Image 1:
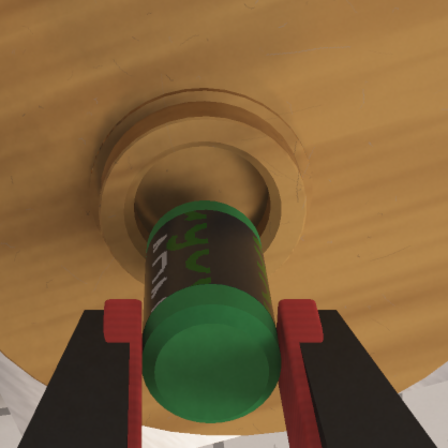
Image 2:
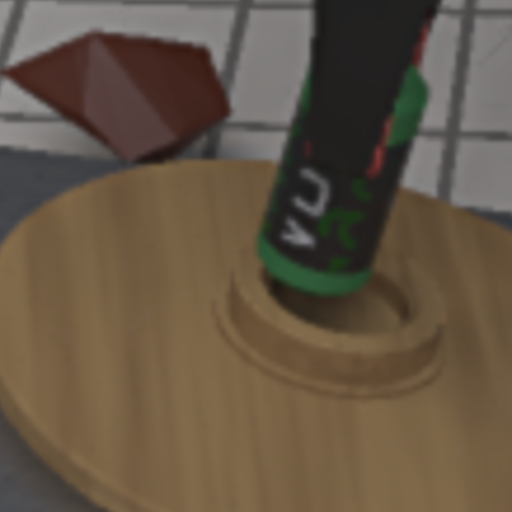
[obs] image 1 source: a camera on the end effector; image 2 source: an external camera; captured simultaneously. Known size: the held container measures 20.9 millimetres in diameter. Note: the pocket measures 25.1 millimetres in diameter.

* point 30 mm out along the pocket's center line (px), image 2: [378, 138]
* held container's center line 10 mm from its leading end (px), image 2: [325, 219]
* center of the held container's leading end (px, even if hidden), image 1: [203, 247]
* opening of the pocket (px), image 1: [202, 212]
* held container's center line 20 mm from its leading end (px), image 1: [207, 303]
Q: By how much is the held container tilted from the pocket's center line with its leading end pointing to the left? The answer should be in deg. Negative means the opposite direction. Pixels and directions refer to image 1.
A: -1
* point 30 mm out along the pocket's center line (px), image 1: [211, 305]
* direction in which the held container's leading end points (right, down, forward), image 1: [0.02, -0.37, 0.93]
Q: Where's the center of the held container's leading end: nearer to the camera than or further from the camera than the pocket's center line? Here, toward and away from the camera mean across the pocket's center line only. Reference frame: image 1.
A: further
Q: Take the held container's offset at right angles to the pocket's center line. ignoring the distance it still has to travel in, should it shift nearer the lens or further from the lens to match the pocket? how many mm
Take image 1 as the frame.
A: nearer the lens, 6.1 mm
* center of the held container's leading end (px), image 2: [309, 268]
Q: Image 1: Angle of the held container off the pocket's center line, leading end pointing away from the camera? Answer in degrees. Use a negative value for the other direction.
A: 3
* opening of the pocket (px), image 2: [341, 287]
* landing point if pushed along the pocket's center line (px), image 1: [203, 242]
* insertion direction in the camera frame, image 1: [0.01, -0.42, 0.91]
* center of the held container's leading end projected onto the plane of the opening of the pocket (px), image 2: [307, 277]
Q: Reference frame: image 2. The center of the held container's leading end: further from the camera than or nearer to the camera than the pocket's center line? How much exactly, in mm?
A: 0.4 mm further
